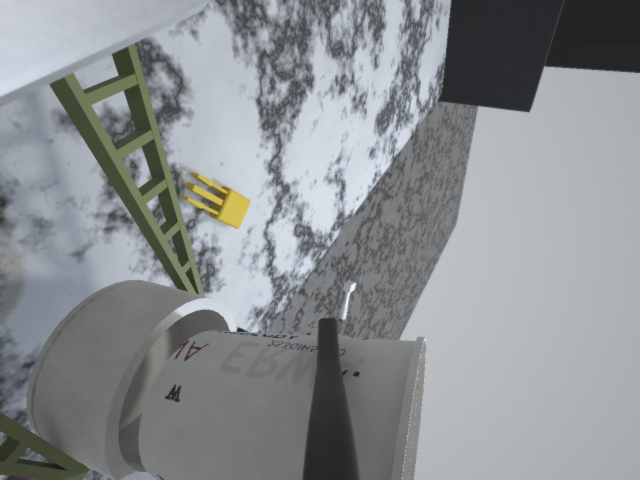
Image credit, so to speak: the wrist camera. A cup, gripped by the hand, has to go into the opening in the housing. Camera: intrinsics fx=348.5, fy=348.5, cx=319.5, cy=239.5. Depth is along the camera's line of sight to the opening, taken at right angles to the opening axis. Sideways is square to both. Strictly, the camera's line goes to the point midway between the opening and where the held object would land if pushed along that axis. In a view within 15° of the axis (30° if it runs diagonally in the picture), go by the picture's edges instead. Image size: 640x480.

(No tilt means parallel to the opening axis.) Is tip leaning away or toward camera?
away
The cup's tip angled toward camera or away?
away
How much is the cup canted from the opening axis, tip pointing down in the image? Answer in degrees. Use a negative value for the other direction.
+3
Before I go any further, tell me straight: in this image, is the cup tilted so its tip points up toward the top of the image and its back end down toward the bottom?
No
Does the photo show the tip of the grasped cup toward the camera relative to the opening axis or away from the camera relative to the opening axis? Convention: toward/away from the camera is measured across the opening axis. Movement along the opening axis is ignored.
Toward
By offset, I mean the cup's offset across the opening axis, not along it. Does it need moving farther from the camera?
Yes.
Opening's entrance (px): (186, 385)
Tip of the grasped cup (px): (195, 399)
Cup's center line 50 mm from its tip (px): (327, 441)
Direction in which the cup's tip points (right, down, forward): [-0.93, -0.09, 0.35]
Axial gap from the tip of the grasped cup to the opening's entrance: 8.2 mm
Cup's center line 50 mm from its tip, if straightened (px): (327, 450)
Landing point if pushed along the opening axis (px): (177, 392)
